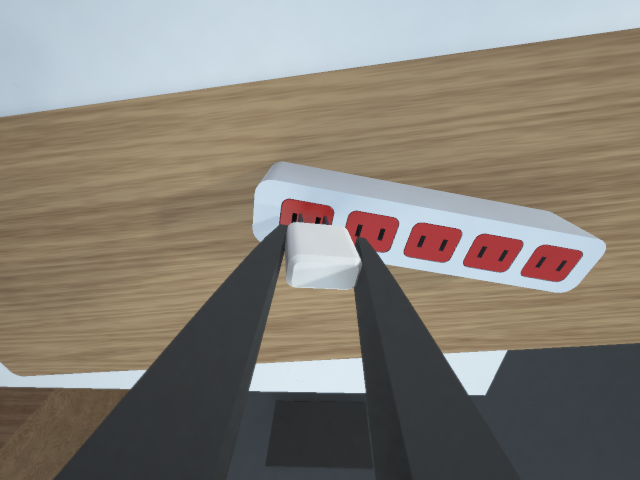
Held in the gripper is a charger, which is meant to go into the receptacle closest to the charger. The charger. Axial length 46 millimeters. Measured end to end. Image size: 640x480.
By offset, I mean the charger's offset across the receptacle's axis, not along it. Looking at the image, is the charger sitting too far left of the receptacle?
No
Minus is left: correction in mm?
-3.0 mm
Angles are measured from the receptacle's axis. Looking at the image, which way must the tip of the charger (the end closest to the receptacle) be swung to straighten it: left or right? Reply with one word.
right
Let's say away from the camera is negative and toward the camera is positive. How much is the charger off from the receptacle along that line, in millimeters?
+3.8 mm
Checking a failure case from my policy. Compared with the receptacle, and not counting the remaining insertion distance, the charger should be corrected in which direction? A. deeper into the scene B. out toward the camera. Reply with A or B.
A
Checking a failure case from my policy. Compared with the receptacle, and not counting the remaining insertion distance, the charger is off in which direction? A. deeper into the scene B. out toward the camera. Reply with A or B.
B
